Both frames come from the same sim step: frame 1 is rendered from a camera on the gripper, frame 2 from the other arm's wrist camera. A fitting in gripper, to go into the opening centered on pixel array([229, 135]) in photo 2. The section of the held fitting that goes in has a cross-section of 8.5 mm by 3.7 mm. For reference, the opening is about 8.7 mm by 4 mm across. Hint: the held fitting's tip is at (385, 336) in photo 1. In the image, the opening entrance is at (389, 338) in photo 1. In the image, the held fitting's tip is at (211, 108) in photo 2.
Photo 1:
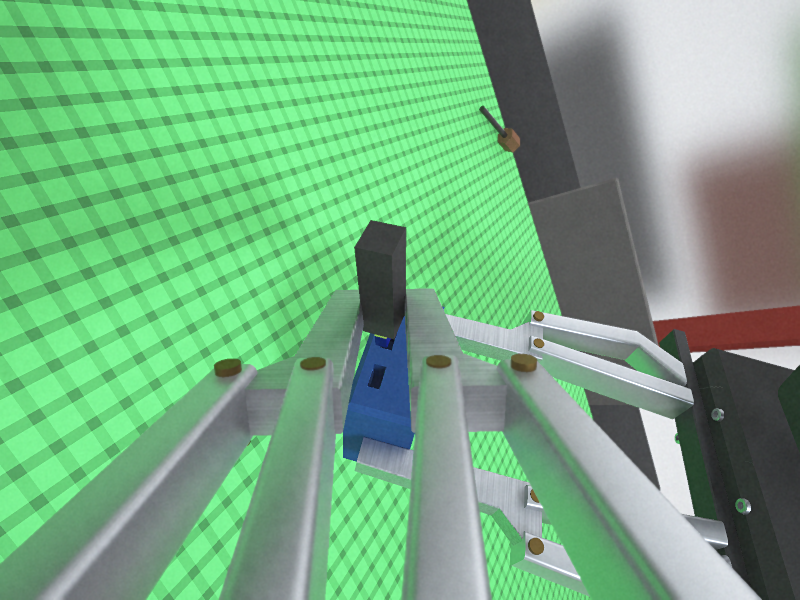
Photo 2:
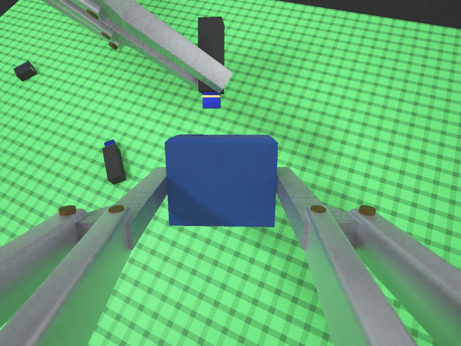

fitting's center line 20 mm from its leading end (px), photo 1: (383, 293)
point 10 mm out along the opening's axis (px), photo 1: (391, 321)
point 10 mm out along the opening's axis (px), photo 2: (229, 115)
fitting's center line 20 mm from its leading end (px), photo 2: (211, 66)
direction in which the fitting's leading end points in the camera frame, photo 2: [-0.01, 0.99, 0.12]
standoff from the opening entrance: 13.4 mm
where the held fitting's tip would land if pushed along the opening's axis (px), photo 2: (212, 135)
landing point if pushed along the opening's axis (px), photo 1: (382, 359)
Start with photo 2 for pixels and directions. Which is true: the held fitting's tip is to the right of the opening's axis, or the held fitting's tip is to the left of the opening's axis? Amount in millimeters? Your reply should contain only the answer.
left, 9.1 mm
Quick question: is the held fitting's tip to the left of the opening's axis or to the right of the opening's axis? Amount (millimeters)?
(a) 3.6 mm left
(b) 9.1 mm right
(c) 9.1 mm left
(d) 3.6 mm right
c
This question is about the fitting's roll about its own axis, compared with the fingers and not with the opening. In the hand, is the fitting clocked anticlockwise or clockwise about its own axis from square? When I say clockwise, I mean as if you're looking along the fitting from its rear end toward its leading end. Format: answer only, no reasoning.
clockwise
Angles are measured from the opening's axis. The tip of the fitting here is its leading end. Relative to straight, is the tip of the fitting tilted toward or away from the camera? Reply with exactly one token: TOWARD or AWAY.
TOWARD
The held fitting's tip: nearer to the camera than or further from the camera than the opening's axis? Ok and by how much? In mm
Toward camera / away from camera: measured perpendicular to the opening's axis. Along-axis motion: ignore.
further, 0.4 mm
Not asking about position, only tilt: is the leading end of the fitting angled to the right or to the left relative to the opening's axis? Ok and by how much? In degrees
left, 1°
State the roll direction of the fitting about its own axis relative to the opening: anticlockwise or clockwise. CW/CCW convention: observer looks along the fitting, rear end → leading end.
clockwise
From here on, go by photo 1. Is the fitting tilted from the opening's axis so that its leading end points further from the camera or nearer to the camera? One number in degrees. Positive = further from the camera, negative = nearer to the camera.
-1
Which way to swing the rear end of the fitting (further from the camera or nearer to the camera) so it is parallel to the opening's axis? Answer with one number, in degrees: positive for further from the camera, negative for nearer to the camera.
-1
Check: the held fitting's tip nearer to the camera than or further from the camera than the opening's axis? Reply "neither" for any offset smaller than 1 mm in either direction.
nearer
